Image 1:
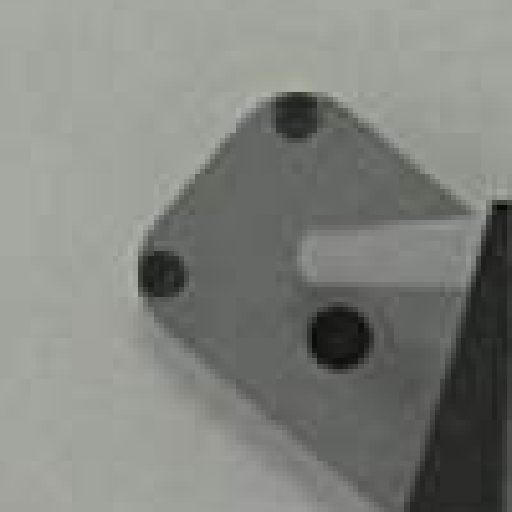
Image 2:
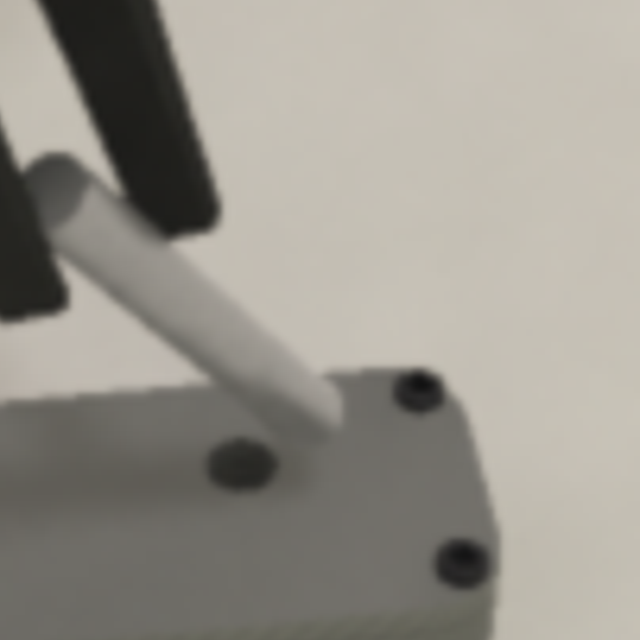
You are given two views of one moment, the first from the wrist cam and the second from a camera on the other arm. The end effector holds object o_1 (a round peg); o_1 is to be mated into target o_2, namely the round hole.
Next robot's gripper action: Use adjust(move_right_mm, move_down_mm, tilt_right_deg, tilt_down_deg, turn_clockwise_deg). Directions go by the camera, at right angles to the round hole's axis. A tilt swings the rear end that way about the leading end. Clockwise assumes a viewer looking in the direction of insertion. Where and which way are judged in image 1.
adjust(1.7, 9.6, -32, -3, 0)
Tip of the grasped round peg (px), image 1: (326, 258)
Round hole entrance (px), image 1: (339, 337)
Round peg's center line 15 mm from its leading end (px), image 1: (393, 257)
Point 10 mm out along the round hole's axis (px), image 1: (339, 335)
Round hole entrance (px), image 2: (241, 465)
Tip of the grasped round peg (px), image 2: (309, 414)
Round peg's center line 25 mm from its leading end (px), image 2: (221, 338)
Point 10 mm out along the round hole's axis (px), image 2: (241, 409)
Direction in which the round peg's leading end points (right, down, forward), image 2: [0.43, 0.40, 0.81]
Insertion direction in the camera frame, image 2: [0.01, 0.75, 0.66]
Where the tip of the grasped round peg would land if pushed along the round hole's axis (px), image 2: (307, 498)
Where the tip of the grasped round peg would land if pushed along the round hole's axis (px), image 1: (328, 267)
